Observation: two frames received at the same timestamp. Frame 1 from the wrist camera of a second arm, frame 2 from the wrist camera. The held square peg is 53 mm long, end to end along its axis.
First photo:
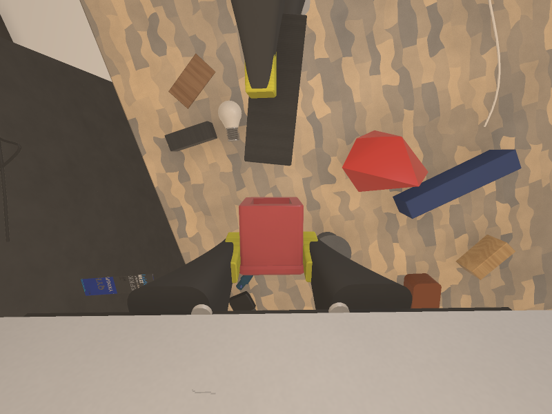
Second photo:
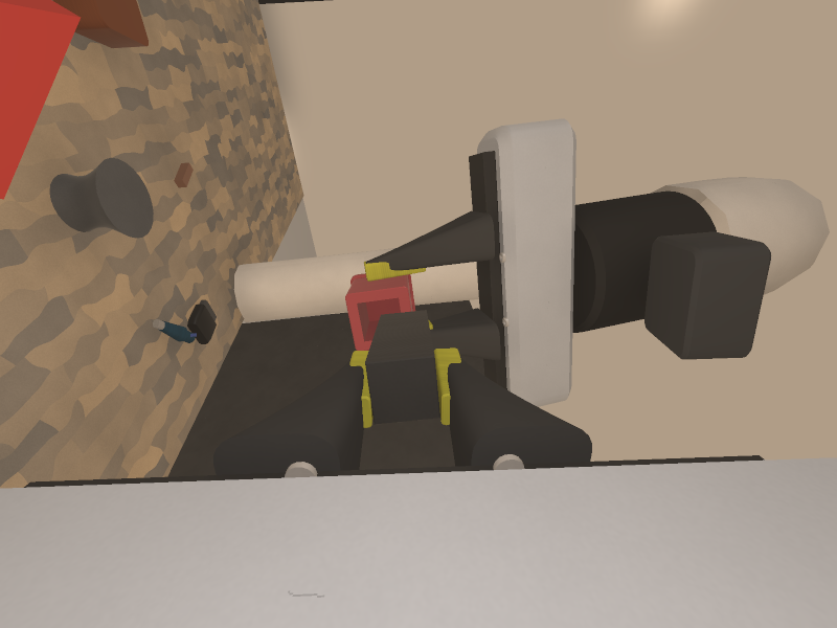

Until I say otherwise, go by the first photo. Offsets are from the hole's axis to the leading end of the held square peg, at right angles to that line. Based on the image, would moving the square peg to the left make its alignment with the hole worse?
Yes
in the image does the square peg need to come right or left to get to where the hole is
right
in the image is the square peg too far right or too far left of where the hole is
too far left
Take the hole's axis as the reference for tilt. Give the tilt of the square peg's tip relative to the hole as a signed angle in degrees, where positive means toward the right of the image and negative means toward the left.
-5.8°
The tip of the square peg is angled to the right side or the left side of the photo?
It is angled to the left side.
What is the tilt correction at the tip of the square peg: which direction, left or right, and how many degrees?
Right, 5.8°
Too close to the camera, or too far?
Too close.
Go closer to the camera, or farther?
Farther.
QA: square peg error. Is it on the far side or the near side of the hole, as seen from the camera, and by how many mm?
Near side, 11.3 mm
